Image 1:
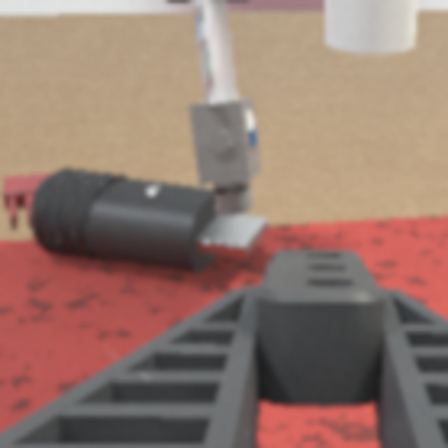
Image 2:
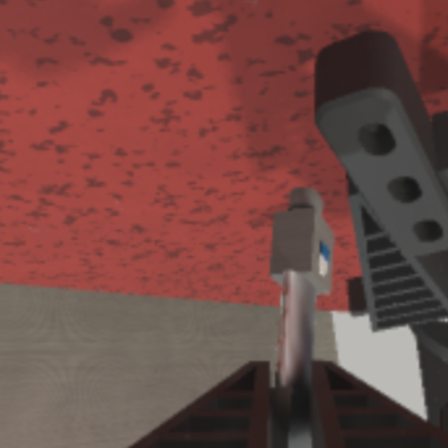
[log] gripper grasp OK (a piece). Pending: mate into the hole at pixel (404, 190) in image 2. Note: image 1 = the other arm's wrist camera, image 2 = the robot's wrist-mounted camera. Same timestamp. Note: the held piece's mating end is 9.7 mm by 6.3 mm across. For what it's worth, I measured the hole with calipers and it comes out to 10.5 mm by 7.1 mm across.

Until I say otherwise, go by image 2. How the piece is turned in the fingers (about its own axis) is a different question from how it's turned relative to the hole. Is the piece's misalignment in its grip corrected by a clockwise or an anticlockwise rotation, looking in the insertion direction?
Clockwise
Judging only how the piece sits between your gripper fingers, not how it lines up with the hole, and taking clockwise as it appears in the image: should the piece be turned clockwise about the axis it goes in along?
Yes
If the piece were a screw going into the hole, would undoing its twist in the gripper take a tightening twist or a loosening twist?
It would take a tightening twist of 22 degrees.
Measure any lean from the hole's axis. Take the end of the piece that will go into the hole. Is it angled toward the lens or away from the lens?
Toward the lens
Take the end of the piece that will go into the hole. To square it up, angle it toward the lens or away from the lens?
Away from the lens
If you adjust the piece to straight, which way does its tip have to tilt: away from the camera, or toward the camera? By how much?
Away from the camera, 8 degrees
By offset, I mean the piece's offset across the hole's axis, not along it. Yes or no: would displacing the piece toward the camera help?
No
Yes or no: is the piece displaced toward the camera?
Yes
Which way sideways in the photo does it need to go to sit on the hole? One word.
right
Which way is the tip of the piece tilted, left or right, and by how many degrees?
Right, 4 degrees
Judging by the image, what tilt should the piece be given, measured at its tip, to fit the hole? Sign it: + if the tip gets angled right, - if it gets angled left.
-4°
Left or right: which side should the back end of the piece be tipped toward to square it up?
Right
